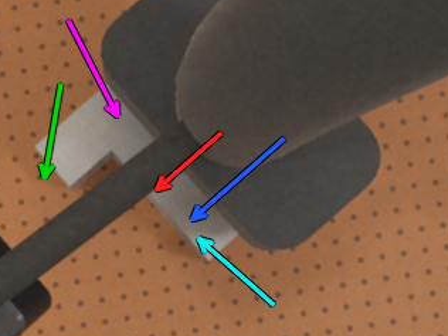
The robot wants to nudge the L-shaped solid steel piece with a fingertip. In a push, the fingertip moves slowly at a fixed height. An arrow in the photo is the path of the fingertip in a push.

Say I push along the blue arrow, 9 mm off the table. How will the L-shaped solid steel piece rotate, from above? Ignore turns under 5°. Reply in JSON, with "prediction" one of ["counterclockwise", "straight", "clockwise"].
{"prediction": "clockwise"}
